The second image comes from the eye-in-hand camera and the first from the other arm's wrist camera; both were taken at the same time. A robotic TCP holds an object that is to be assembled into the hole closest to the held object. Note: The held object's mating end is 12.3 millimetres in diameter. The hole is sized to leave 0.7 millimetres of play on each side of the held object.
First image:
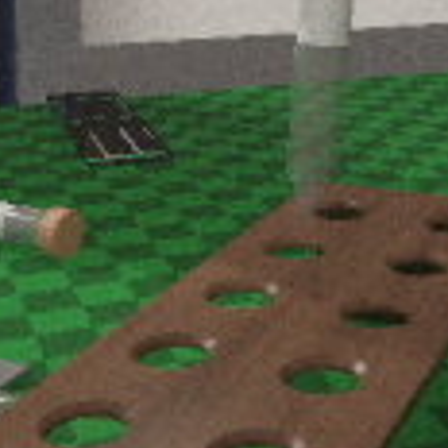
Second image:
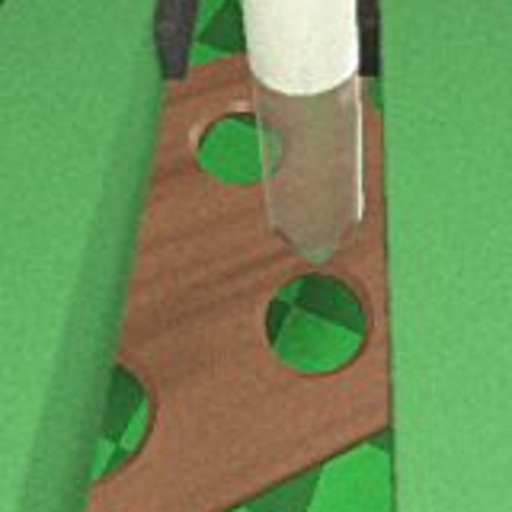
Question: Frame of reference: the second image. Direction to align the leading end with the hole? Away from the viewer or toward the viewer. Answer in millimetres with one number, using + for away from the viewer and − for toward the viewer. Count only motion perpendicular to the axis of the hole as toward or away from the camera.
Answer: -4

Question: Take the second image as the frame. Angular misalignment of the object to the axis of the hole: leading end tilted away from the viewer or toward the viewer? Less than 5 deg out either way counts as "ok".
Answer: ok

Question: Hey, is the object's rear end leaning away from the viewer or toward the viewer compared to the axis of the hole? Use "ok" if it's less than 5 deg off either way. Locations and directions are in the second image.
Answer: ok

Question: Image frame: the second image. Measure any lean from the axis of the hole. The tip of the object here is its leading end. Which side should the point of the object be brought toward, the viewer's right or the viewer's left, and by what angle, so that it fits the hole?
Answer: The viewer's left, 6°

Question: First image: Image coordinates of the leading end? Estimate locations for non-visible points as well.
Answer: (308, 216)

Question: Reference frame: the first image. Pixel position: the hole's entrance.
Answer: (296, 247)

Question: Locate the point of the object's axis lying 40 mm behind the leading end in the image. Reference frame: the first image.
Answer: (323, 45)

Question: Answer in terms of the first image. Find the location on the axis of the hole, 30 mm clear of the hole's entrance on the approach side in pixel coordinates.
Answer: (296, 123)

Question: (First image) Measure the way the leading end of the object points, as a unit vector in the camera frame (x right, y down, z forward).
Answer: [-0.09, 0.99, 0.05]

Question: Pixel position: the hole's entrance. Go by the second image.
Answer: (315, 315)

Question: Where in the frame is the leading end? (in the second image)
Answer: (318, 253)

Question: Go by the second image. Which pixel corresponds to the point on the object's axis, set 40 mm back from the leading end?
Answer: (304, 53)

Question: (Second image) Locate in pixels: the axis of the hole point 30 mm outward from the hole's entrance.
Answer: (332, 186)

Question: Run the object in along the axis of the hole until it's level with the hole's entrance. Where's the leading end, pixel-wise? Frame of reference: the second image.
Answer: (314, 286)

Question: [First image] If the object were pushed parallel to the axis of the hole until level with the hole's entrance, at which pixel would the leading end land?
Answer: (308, 251)

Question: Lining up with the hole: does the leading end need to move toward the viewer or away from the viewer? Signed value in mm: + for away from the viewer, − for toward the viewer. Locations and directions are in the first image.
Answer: 3

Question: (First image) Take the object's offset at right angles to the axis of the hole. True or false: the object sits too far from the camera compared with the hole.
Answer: False
